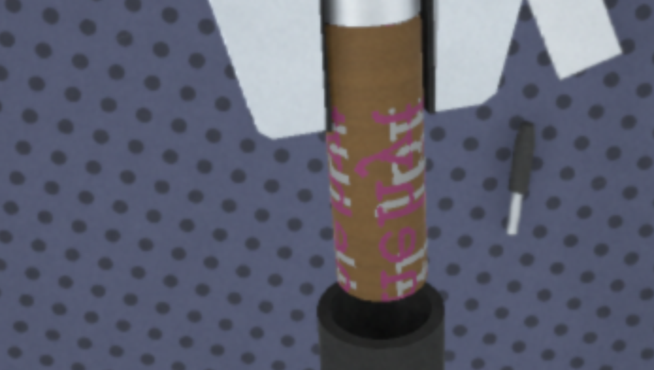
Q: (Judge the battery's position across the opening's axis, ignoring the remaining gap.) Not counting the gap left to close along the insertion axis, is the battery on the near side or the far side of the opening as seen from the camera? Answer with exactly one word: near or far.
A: far
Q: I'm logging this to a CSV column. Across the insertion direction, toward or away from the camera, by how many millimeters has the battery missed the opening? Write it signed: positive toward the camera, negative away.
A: -1.8
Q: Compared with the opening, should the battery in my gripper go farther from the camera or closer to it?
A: It should go closer to the camera.
